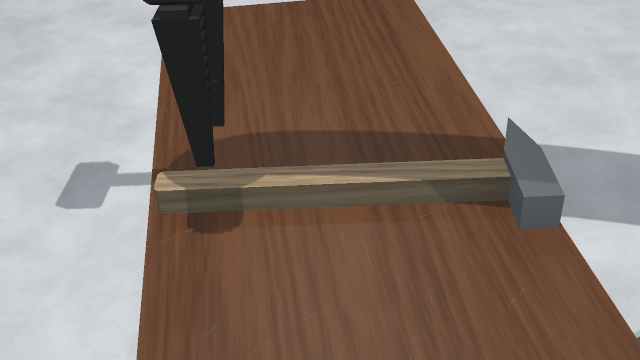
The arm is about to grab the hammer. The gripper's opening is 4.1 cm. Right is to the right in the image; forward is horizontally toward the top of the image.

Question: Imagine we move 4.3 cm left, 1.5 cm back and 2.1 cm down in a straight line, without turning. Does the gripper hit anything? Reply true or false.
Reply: false
